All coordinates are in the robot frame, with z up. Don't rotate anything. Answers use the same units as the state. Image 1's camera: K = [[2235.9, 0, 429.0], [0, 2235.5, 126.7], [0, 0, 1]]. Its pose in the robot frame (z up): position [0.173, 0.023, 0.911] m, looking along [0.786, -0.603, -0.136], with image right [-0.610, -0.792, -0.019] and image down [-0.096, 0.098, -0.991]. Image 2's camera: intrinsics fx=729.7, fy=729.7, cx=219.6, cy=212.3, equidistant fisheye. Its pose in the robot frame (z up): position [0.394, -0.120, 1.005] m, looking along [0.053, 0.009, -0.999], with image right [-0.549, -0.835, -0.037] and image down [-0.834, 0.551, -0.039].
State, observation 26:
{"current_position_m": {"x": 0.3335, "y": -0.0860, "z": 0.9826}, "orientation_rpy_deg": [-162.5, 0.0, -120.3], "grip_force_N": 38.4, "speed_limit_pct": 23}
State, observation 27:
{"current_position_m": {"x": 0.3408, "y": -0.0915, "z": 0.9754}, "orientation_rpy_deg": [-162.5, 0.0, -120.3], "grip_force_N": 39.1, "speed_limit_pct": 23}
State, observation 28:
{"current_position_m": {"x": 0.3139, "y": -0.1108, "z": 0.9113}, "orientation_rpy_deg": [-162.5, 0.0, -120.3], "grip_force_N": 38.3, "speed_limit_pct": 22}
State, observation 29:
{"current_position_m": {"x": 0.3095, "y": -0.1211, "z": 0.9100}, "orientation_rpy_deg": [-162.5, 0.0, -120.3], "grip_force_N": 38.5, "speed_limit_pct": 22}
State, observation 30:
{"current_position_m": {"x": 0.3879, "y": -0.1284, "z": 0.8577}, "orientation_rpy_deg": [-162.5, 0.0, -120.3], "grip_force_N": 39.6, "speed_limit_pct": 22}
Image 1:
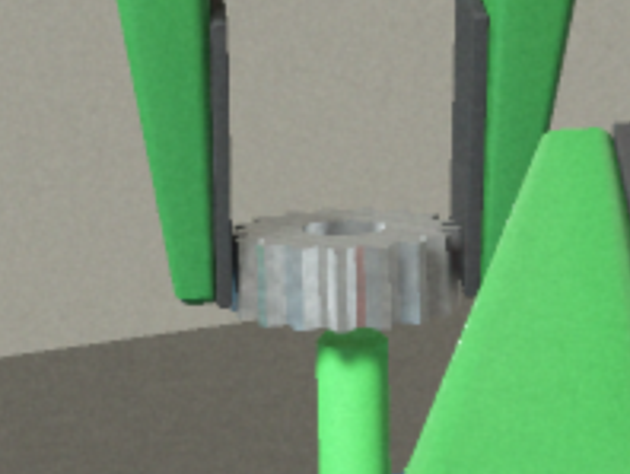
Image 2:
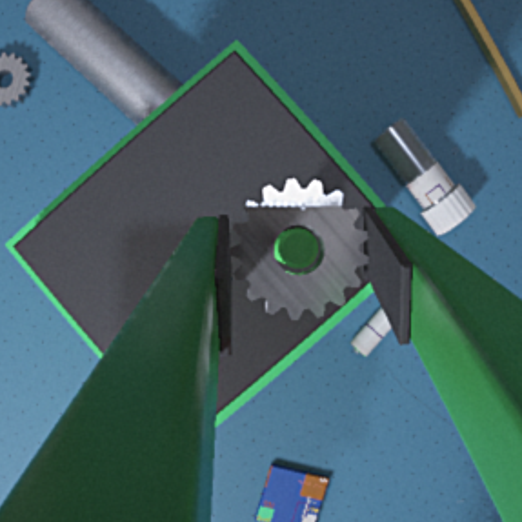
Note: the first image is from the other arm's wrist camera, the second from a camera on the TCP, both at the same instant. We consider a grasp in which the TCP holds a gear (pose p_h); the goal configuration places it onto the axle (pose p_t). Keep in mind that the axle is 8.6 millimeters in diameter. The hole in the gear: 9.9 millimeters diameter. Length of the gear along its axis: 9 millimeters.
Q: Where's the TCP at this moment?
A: {"x": 0.3879, "y": -0.1284, "z": 0.8577}
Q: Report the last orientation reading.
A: [-162.5, 0.0, -120.3]
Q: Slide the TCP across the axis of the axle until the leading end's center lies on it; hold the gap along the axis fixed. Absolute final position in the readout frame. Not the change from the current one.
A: {"x": 0.3876, "y": -0.1290, "z": 0.8577}
